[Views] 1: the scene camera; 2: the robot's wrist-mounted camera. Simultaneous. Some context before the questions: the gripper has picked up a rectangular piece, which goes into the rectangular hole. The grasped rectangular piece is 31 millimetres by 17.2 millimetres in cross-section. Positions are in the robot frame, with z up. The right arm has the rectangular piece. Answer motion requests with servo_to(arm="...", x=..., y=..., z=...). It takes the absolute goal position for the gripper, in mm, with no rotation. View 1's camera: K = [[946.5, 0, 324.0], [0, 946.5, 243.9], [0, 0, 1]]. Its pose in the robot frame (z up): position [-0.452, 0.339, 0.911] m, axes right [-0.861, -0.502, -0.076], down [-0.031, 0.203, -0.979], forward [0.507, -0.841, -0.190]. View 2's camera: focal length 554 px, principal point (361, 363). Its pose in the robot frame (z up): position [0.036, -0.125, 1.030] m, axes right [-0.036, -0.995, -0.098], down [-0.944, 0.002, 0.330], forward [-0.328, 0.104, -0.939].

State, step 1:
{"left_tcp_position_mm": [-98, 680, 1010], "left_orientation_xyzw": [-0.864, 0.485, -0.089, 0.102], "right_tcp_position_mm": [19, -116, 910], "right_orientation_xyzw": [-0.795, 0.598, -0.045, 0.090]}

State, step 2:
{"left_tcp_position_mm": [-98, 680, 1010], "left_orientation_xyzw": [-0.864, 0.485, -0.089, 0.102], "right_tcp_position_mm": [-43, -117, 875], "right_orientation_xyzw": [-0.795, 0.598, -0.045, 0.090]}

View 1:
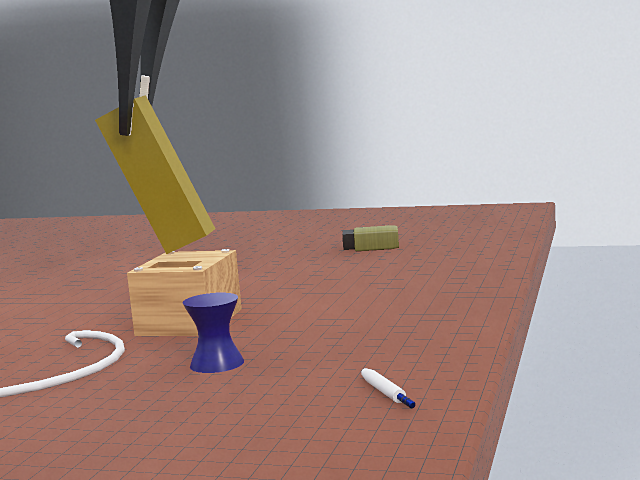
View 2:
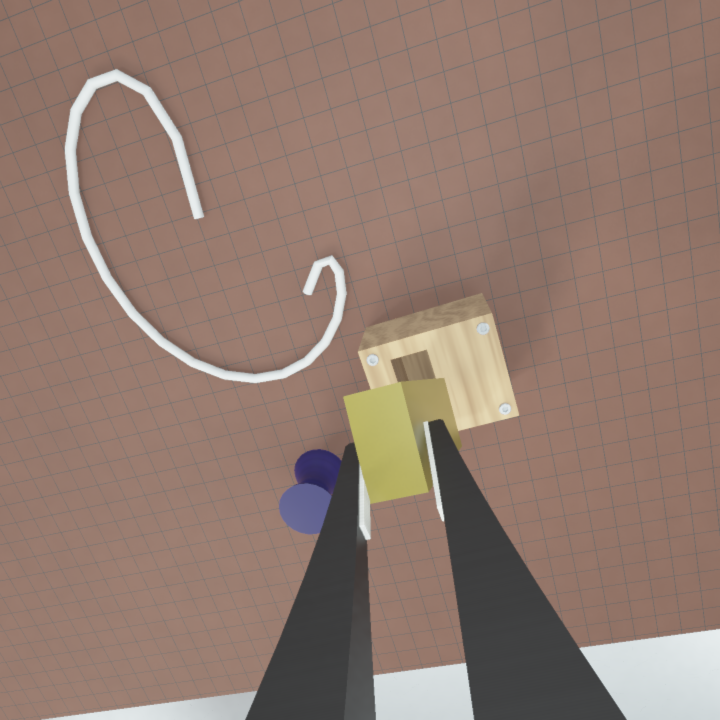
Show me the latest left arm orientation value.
[-0.864, 0.485, -0.089, 0.102]
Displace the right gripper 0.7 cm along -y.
servo_to(arm="right", x=-43, y=-124, z=875)
